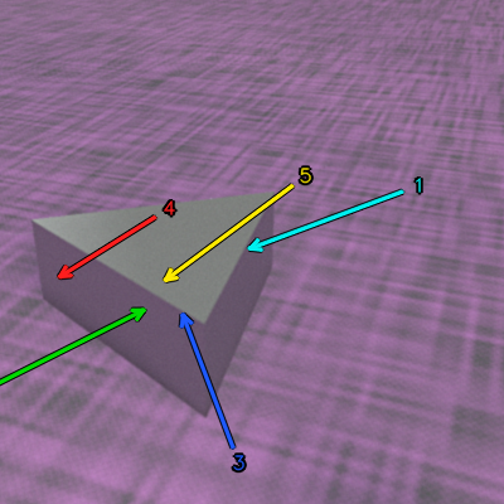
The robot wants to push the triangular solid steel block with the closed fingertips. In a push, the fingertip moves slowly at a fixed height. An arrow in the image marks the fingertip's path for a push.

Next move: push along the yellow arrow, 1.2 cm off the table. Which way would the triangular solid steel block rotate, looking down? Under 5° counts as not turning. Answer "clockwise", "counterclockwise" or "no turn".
clockwise
